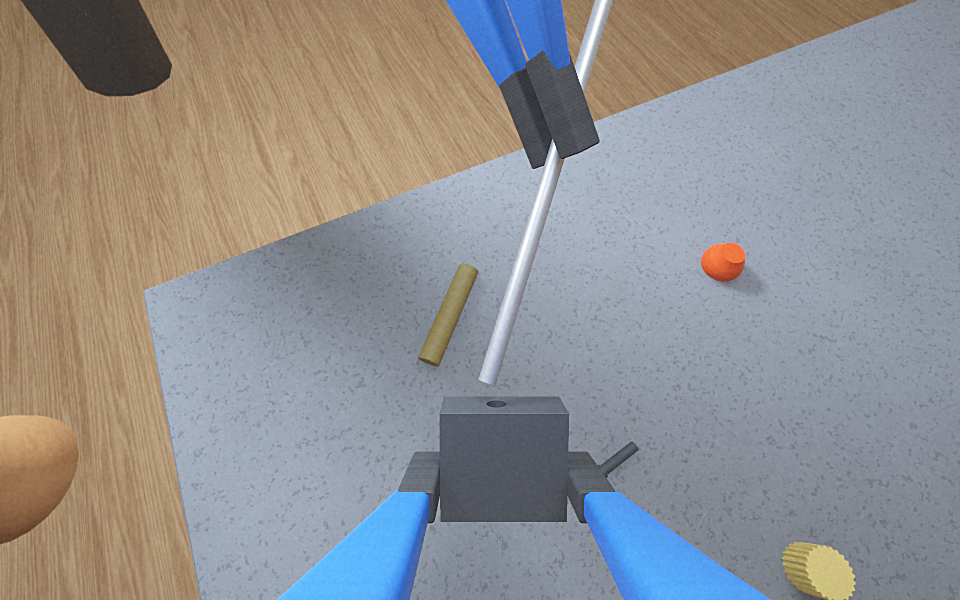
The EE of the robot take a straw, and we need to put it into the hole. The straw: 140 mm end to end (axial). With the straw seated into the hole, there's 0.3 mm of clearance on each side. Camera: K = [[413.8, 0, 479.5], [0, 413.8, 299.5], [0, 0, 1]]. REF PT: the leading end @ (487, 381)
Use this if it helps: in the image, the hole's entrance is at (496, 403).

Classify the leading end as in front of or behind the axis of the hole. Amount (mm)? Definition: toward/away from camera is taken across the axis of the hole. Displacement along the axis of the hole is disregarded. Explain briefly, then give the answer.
Leading end at (487, 381), hole at (496, 403)
Gap along the axis ≈ 7.2 mm
Pushed straight in, it lands at (487, 404)
Its miss has a component of 0.5 px toward the viewer
Scale that way ≈ 1.12 px/mm
Offset = 0.5 / 1.12 = 0.4 mm
So: 0.4 mm in front
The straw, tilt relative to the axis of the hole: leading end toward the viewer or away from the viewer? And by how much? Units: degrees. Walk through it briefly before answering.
If it were straight, the straw would be seen about 73° from end-on
It's seen about 82° from end-on
Its back end leans 82 - 73 = 9° away from the viewer, so its leading end points toward the viewer
So: 9° toward
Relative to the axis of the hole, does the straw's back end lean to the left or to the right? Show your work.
Leading end at (487, 381)
50 mm back along its center line: (534, 228)
If it were straight, that would be at (487, 217)
The difference has a component of 47.7 px to the right
At about 3.27 px/mm, that's 47.7 / 3.27 = 14.6 mm
Its back end leans asin(14.6 / 50) = 17° that way, so its leading end points to the left
So: Right
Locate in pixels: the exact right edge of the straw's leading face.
(495, 384)
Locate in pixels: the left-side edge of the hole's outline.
(486, 403)
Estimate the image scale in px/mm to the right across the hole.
3.2
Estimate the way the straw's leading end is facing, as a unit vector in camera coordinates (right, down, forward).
[-0.30, 0.95, -0.04]
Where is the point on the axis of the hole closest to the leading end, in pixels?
(496, 381)
